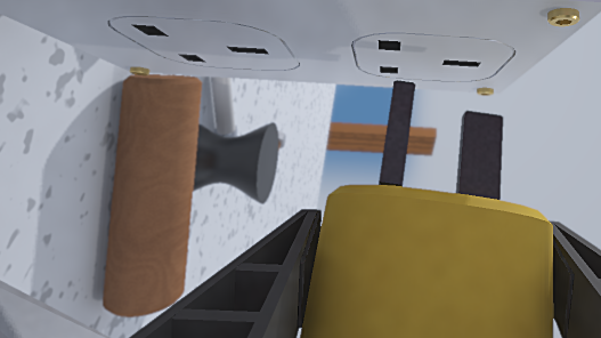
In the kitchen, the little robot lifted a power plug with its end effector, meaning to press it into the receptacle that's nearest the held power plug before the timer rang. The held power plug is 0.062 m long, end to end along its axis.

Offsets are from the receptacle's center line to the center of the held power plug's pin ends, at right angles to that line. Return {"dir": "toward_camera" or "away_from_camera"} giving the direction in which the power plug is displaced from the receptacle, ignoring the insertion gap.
{"dir": "toward_camera"}

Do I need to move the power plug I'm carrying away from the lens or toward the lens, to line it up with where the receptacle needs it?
I need to move it away from the lens.

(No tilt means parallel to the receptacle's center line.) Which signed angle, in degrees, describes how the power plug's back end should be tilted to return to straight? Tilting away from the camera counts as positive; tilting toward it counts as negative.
+8°

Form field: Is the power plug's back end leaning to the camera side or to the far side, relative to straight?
The back end leans 8° to the camera side.

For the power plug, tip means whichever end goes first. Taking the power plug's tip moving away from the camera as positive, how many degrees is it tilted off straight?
8°

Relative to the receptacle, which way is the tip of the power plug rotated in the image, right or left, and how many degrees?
Right, 4 degrees

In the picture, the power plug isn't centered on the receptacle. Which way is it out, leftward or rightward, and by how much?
Rightward, 4.1 mm
